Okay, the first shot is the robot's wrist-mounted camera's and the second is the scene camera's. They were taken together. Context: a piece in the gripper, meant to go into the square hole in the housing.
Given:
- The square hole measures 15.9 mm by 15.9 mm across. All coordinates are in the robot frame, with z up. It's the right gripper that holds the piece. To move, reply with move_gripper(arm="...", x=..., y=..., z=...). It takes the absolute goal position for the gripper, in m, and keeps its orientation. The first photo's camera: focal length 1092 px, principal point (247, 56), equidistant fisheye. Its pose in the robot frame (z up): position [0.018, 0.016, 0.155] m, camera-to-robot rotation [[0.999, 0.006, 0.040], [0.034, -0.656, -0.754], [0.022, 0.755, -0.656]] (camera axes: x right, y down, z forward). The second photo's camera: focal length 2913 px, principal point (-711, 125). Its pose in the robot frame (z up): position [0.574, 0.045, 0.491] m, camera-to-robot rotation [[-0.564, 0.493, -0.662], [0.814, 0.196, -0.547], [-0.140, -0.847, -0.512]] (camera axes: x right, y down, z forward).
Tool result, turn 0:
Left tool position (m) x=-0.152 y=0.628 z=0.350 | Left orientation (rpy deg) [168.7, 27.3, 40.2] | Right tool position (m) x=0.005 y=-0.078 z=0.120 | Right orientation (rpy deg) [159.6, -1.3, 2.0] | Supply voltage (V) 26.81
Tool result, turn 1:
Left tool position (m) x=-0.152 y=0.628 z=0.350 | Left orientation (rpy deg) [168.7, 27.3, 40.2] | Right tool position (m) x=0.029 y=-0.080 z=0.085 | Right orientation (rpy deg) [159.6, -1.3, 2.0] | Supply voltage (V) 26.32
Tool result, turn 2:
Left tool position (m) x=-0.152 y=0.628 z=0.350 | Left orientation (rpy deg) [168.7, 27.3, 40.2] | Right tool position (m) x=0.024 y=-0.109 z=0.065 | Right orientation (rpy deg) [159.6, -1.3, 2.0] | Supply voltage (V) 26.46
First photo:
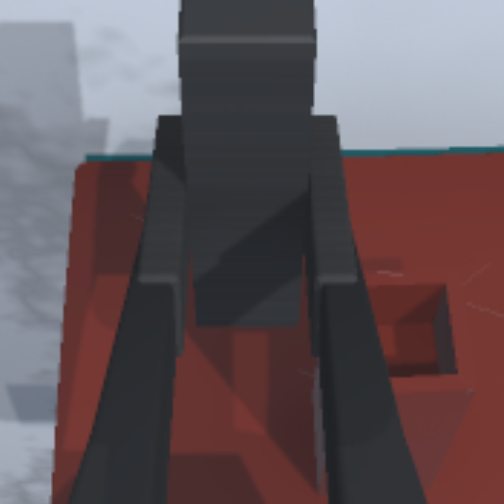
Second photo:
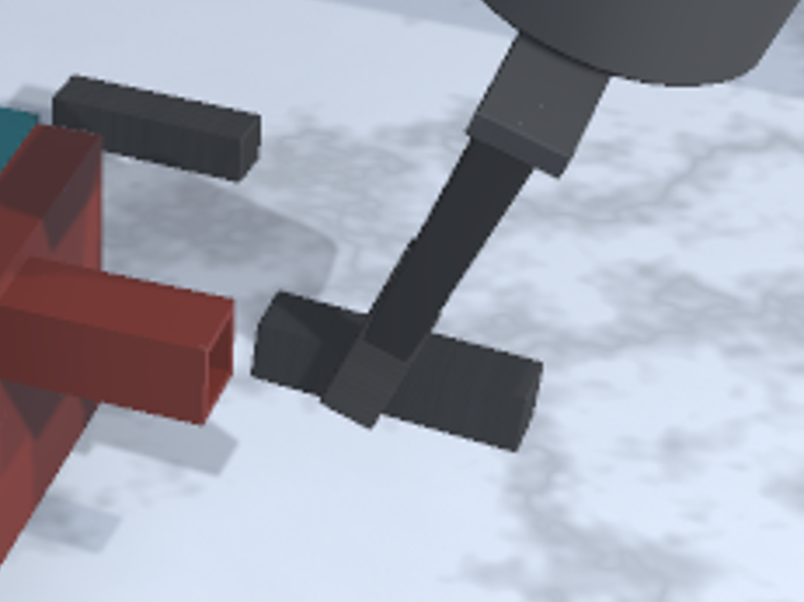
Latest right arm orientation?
[159.6, -1.3, 2.0]
